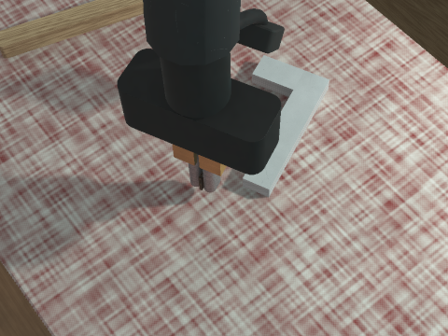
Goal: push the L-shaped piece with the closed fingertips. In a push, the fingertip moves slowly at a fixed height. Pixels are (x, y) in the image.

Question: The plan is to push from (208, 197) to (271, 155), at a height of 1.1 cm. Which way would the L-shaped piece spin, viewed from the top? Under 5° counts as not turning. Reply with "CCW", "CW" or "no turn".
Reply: CCW
